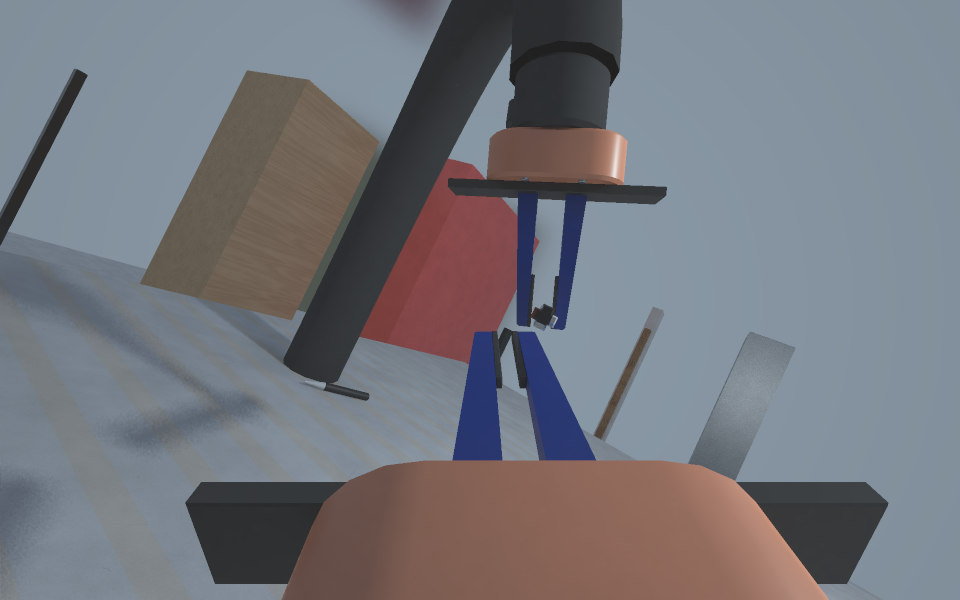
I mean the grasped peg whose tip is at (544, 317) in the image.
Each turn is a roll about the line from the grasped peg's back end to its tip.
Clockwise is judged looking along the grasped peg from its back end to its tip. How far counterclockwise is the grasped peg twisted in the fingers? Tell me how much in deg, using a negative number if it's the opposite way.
+20
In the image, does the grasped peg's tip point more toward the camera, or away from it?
toward
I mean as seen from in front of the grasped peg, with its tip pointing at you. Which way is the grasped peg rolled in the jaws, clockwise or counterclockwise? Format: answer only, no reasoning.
clockwise
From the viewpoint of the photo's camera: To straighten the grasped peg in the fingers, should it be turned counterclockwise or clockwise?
counterclockwise
